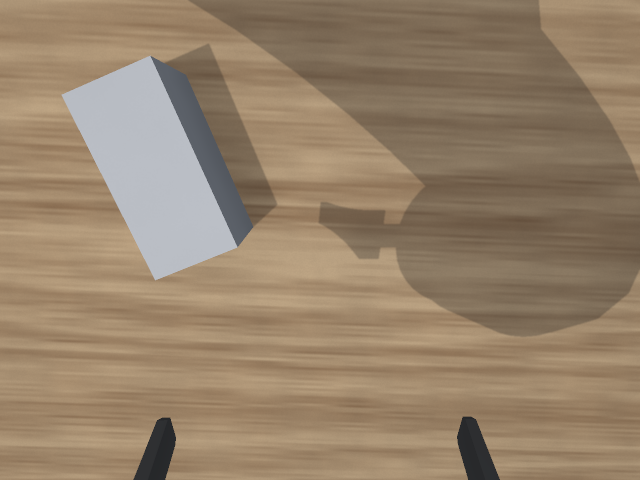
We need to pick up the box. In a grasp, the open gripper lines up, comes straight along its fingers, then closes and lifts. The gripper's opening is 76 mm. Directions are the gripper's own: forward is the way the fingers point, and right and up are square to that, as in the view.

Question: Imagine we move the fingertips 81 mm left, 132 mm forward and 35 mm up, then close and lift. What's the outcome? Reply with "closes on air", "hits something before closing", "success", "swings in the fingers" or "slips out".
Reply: success
